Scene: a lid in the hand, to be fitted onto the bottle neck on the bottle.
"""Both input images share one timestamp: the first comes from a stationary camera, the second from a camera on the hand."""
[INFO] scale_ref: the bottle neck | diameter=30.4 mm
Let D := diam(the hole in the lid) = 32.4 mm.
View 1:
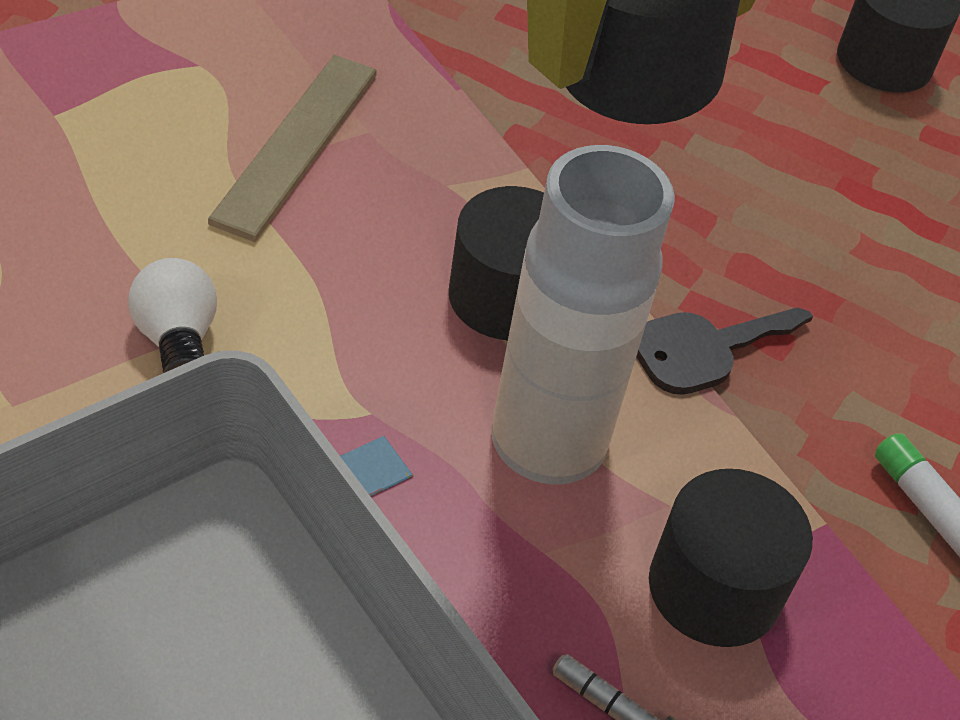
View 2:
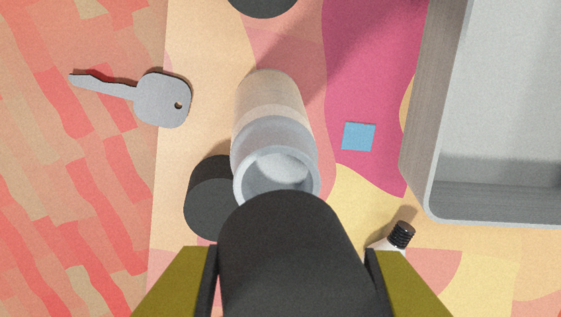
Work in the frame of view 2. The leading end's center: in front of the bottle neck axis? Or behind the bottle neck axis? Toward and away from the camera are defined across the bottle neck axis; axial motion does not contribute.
behind
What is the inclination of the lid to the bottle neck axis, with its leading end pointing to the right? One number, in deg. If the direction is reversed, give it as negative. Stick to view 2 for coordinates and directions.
-7
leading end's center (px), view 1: (640, 64)
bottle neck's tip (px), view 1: (611, 187)
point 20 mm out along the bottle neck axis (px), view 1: (627, 123)
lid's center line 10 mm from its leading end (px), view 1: (645, 29)
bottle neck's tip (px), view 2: (277, 186)
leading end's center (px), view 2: (280, 246)
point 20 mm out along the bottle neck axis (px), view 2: (280, 215)
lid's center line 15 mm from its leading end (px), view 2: (290, 278)
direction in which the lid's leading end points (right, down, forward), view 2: [-0.17, -0.40, 0.90]
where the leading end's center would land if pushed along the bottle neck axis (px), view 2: (274, 188)
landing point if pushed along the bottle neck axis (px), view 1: (611, 183)
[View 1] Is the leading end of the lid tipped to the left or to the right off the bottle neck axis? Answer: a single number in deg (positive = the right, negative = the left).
+4
